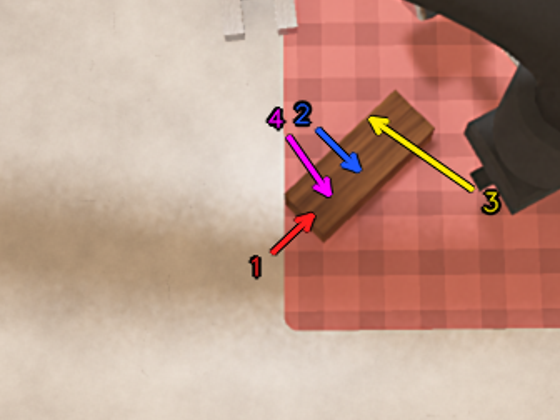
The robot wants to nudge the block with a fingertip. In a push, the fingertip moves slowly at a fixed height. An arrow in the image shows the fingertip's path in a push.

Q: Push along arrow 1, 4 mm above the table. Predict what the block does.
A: It slides along with almost no turn.
